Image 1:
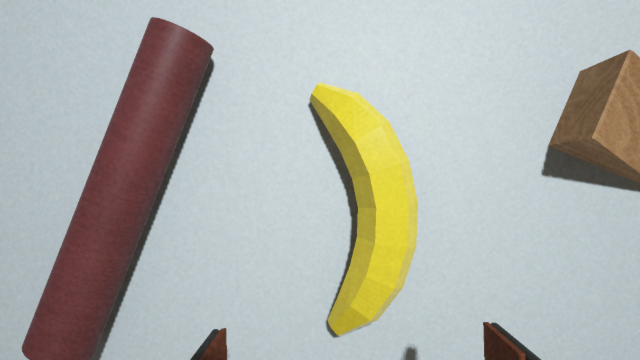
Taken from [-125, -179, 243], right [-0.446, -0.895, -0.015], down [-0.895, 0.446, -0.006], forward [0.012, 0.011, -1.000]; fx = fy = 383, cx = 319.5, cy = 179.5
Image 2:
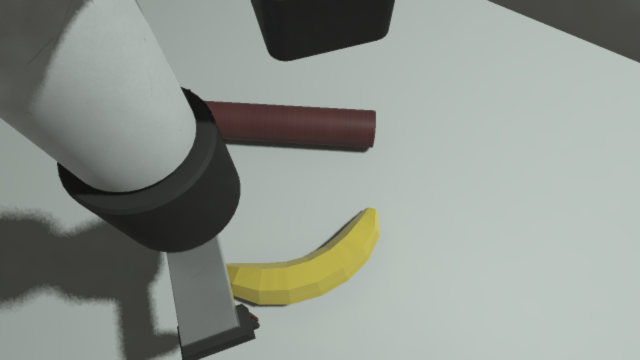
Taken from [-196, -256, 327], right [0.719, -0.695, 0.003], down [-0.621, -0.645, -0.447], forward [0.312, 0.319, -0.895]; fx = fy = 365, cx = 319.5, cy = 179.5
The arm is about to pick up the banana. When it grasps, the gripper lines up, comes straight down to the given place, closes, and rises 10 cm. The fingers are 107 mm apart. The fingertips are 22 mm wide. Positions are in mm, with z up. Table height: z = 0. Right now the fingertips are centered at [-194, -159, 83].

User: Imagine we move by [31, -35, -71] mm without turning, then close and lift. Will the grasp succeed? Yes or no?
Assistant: Yes

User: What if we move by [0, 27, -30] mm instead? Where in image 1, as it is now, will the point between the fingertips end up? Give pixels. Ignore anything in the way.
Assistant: [300, 348]

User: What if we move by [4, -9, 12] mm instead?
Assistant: [374, 344]

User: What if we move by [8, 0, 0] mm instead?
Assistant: [346, 333]

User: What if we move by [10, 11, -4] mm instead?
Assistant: [320, 335]
